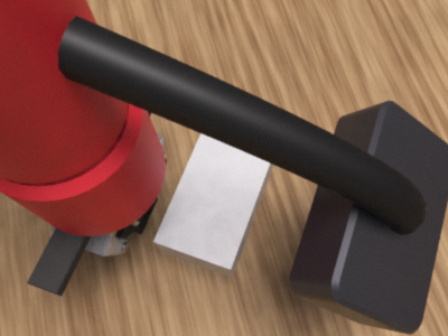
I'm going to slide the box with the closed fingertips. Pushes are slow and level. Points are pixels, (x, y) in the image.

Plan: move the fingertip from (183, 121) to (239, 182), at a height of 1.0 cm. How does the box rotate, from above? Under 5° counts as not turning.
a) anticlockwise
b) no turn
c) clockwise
c
